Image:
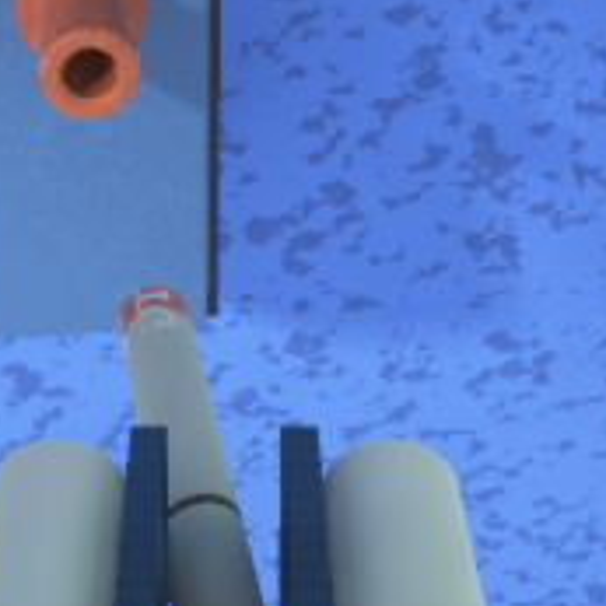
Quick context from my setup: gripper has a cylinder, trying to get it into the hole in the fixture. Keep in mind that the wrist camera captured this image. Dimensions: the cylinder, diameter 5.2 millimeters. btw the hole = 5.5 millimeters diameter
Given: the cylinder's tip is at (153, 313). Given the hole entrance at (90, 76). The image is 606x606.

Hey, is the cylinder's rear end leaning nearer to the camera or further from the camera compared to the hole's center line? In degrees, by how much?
Nearer, 1°
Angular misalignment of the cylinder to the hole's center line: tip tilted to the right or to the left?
Left
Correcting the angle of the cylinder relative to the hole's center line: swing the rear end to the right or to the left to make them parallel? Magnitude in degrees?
Left, 2°
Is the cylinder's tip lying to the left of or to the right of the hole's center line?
Right
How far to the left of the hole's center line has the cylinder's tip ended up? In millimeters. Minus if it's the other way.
-2.5
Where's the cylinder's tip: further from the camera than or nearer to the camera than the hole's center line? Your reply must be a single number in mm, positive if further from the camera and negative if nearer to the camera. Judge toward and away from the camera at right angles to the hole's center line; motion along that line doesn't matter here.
0.5
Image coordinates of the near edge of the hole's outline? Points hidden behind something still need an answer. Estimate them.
(87, 51)
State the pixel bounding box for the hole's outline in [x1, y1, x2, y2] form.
[62, 51, 119, 102]
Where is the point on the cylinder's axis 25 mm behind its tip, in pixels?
(205, 549)
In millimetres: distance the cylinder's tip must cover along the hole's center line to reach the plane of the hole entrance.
38.1 mm
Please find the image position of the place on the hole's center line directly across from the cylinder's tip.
(119, 313)
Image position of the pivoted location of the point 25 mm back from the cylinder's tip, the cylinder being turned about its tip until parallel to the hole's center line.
(190, 557)
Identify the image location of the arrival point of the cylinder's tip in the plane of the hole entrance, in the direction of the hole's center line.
(117, 77)
